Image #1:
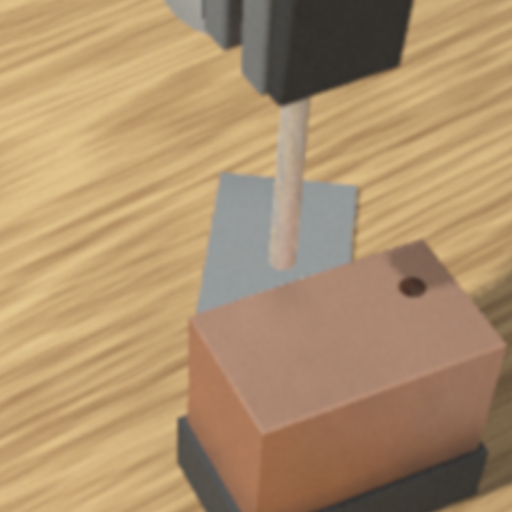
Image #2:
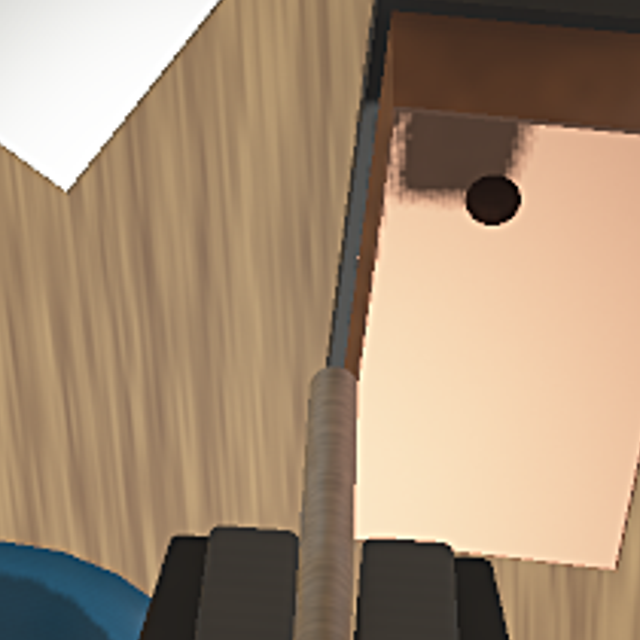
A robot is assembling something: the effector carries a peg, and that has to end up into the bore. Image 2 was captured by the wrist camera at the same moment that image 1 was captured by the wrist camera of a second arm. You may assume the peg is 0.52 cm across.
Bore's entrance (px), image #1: [412, 287]
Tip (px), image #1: [282, 263]
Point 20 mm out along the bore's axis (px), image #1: [427, 209]
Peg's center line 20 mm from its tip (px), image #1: [288, 184]
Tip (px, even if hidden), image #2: [333, 384]
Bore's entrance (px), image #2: [493, 200]
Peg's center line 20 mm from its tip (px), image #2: [329, 478]
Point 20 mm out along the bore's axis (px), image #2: [502, 281]
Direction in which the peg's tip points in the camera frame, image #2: [0.14, -0.47, 0.87]
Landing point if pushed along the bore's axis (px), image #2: [334, 372]
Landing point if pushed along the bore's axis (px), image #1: [281, 274]
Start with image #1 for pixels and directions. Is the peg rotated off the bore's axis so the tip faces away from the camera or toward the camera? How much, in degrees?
0 degrees
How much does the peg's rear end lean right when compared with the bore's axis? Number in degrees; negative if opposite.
0
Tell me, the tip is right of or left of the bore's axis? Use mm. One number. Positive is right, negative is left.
-25.9
